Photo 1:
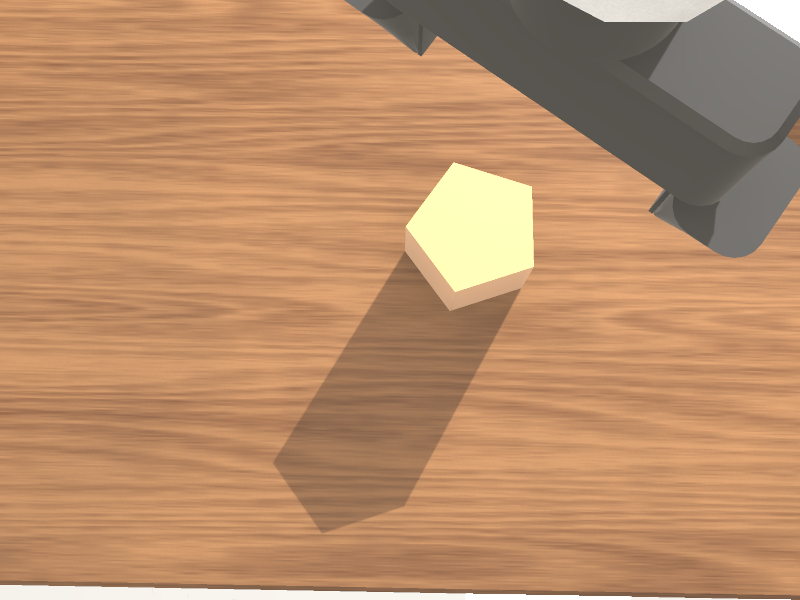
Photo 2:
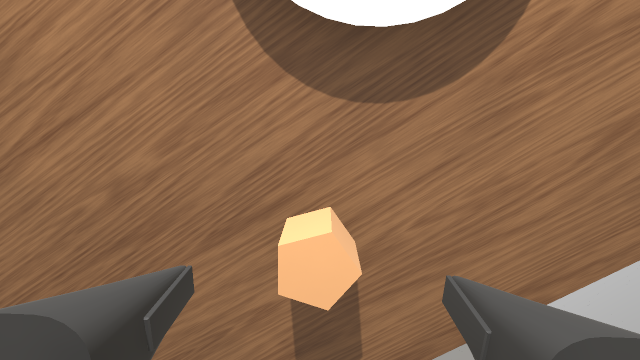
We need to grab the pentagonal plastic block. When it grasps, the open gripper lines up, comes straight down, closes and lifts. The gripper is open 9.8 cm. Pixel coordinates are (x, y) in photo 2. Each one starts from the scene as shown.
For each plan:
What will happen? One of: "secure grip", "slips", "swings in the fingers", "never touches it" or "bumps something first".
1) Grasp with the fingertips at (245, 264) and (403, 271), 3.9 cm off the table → secure grip
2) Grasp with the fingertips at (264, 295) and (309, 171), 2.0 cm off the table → secure grip
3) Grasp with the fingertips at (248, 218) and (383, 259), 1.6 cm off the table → secure grip
